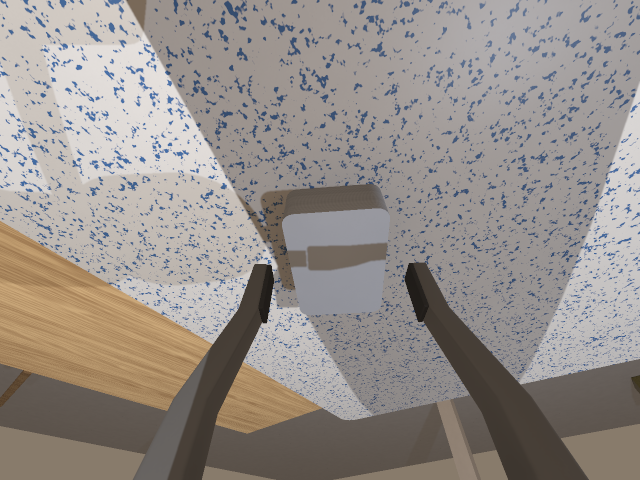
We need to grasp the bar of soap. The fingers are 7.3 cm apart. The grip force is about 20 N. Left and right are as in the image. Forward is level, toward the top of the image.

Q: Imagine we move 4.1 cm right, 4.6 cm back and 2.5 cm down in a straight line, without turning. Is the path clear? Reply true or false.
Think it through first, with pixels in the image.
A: Path of the gripper's tip: (339, 271) to (390, 289)
Height above the table: 4.5 cm to 1.9 cm
After 4.7 cm, a finger hits the bar of soap at (323, 280).
Answer: false
